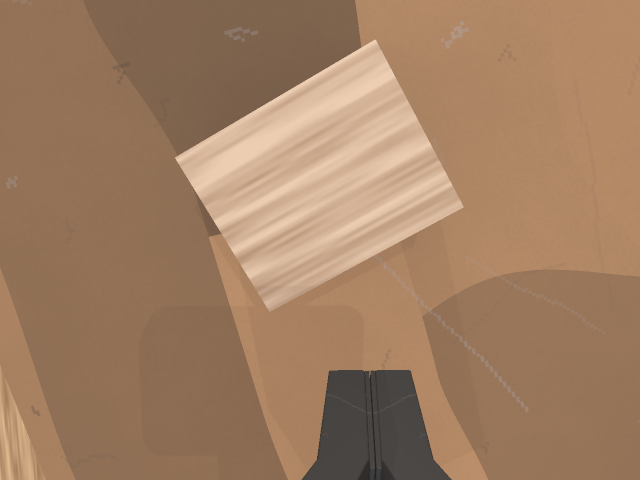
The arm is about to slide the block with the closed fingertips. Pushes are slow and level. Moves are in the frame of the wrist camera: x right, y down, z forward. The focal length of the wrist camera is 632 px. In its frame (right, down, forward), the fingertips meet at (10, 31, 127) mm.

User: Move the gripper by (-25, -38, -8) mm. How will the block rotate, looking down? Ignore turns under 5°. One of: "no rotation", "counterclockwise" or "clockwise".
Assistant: clockwise

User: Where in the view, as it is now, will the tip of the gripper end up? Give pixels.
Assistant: (238, 202)

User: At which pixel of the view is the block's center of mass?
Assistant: (321, 170)
